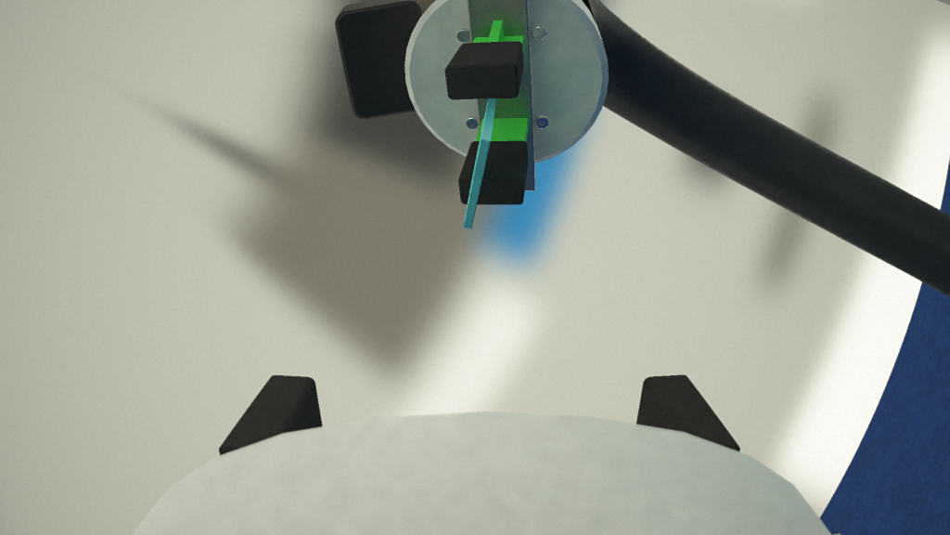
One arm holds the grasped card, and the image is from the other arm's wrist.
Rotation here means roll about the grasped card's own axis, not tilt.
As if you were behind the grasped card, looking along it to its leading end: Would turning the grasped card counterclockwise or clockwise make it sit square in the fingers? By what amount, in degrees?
15° clockwise
